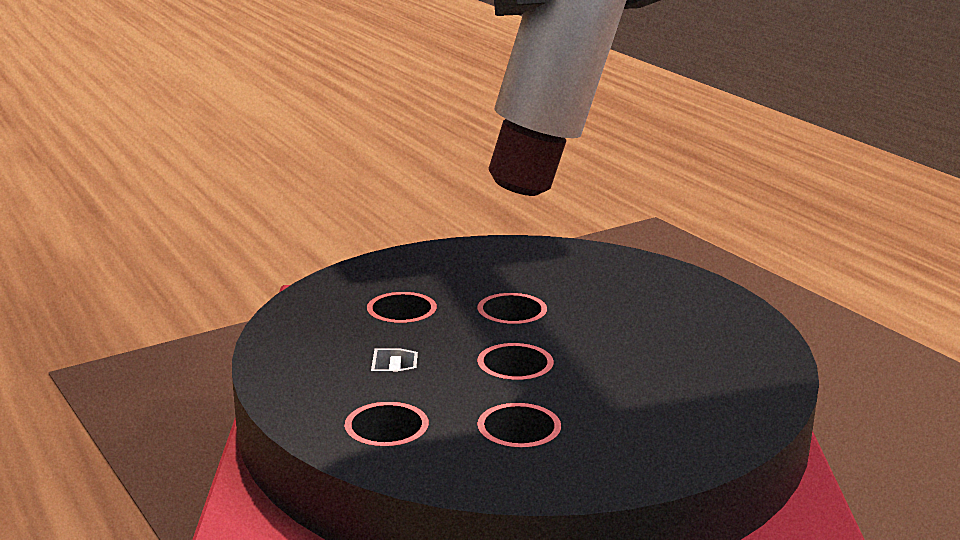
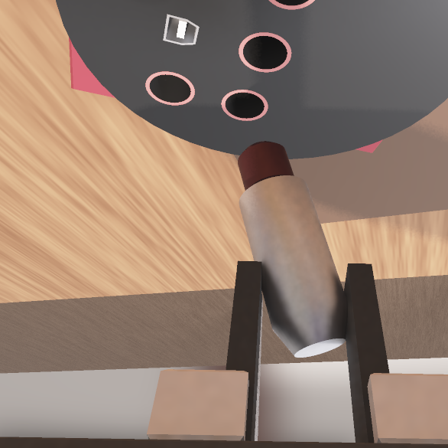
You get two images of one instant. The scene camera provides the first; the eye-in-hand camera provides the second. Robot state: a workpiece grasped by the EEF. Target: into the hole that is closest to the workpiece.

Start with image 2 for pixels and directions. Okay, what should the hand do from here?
Swing the workpiece's back end 16.4 deg left, pivoting on its tip. Shift the workpiece 2.1 mm away from the camera. Then push it straight in.
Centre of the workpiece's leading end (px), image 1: (516, 186)
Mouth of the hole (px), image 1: (515, 360)
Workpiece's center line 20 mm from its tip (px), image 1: (546, 92)
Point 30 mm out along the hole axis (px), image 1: (518, 230)
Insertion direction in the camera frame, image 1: [-0.01, 0.91, 0.41]
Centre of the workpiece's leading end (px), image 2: (260, 151)
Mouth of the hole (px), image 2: (265, 53)
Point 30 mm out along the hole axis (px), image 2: (261, 130)
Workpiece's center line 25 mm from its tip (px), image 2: (285, 233)
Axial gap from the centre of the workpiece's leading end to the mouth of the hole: 38.6 mm
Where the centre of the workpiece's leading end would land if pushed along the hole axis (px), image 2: (265, 47)
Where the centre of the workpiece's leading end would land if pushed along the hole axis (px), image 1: (512, 356)
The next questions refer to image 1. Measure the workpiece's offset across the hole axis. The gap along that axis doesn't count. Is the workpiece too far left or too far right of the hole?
left
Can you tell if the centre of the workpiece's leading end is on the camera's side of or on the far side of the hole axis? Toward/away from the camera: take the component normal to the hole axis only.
Far side
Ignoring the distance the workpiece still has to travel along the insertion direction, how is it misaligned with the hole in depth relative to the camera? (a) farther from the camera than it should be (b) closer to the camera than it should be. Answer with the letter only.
a
